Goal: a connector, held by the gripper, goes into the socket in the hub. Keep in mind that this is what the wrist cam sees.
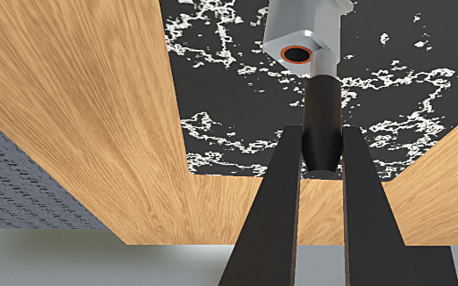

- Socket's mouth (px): (296, 55)
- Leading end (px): (323, 53)
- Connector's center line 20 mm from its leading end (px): (322, 99)
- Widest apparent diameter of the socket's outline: 26 px
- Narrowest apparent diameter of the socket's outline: 14 px
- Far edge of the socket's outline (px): (296, 61)
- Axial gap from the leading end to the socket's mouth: 1.8 mm
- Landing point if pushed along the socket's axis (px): (323, 49)
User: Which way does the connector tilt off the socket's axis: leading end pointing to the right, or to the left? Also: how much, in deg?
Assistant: 1.3° left
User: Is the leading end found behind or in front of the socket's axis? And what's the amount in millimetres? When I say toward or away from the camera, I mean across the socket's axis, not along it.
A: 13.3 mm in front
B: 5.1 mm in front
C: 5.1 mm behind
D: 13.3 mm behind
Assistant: B
